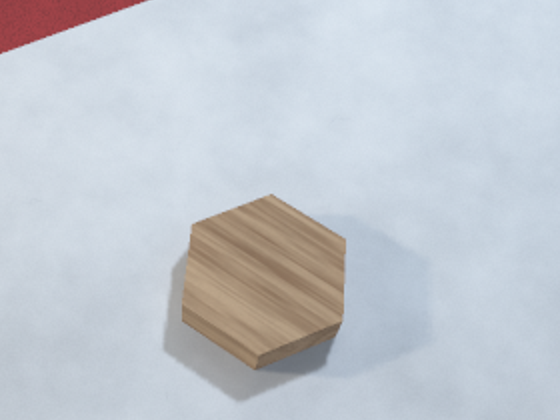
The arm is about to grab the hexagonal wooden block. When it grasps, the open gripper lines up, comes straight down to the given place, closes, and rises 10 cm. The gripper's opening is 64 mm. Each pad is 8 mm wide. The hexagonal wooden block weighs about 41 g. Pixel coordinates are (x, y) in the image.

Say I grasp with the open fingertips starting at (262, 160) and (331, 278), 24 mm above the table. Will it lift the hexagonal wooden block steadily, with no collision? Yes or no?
No
